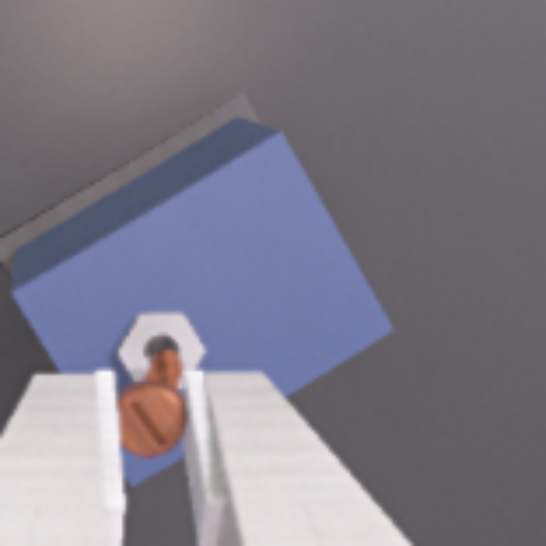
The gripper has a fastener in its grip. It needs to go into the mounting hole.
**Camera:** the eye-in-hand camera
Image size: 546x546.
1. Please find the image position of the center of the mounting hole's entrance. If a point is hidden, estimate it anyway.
(161, 352)
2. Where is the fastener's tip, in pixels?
(167, 365)
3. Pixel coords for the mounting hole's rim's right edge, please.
(179, 351)
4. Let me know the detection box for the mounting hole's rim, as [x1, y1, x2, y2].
[143, 334, 179, 369]
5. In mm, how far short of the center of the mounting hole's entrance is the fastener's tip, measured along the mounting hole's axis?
Can't tell exactly from nearly end-on: probably 0 to 15 mm. A side view would help.
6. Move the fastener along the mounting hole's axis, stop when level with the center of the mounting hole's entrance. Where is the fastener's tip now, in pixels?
(163, 356)
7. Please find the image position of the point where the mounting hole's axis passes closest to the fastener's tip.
(165, 360)
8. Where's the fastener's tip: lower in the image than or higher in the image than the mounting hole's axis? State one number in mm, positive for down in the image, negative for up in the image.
0.6
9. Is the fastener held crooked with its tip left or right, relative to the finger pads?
Right
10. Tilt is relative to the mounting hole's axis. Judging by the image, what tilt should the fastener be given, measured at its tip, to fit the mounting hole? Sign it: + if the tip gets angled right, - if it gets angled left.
-10.1°
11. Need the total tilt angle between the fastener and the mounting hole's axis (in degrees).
10.1
